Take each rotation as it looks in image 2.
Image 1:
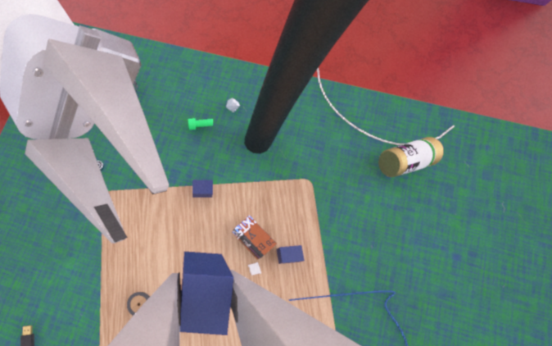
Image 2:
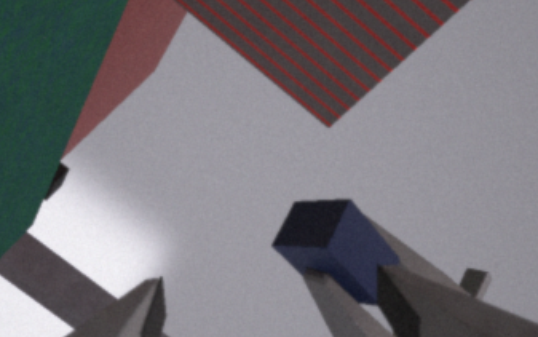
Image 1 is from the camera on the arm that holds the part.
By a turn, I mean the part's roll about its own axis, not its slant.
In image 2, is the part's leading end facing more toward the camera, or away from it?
toward
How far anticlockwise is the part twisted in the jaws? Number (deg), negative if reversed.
8
